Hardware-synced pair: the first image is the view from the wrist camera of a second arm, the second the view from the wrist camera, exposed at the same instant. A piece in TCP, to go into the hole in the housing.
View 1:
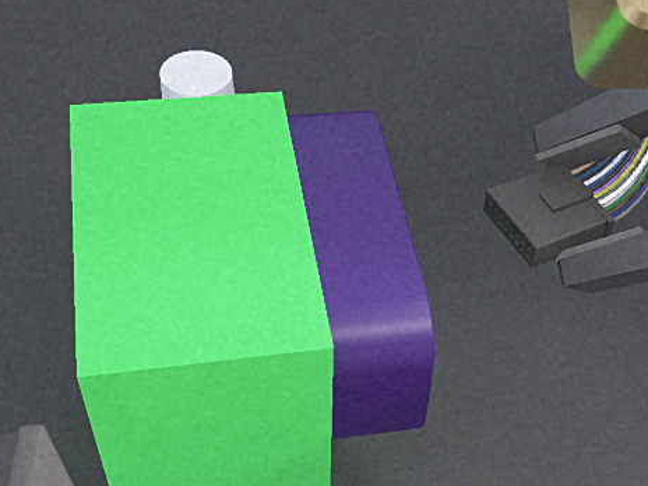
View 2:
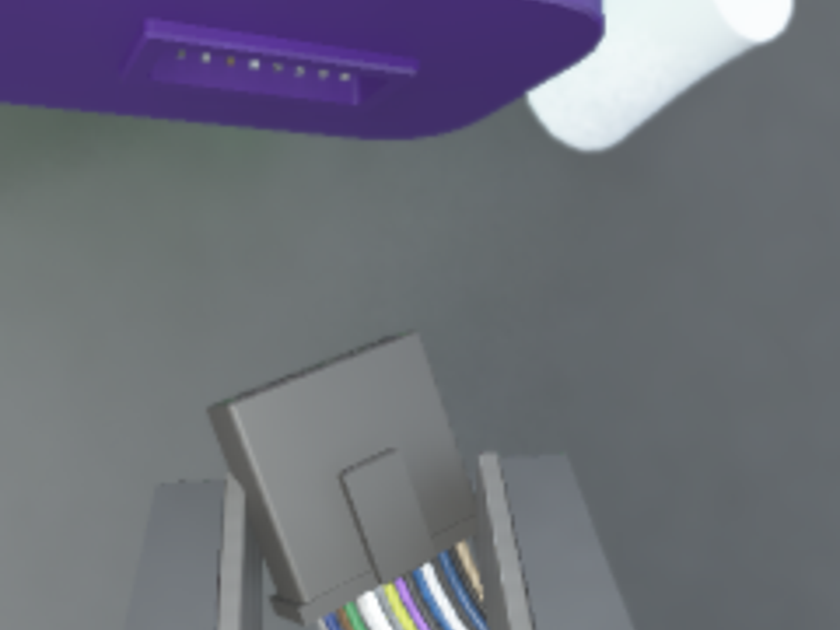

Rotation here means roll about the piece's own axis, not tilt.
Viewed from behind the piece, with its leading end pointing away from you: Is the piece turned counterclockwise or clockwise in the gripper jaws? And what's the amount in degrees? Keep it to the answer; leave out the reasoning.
clockwise, 28°

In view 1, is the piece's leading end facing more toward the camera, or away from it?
toward
